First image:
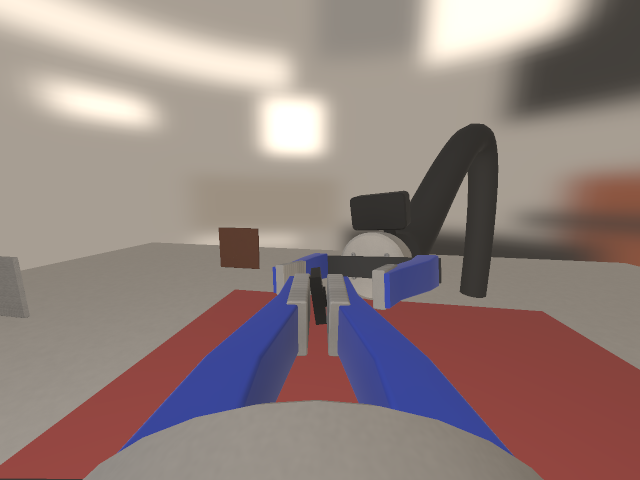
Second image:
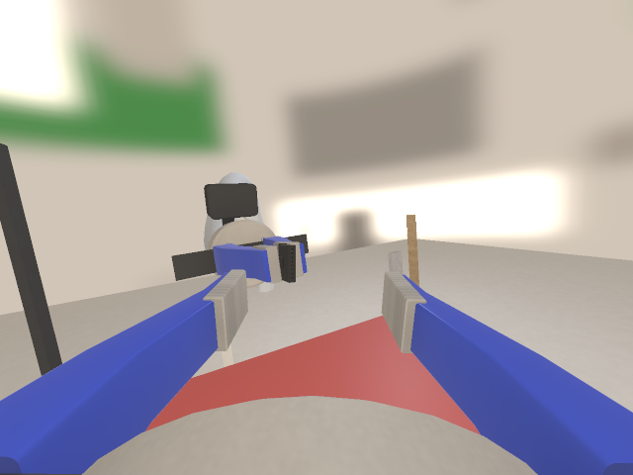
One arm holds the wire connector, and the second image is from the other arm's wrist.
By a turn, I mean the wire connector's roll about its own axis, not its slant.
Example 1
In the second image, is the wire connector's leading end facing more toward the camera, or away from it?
toward

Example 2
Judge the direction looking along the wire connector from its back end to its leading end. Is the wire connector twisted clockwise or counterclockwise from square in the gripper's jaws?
counterclockwise
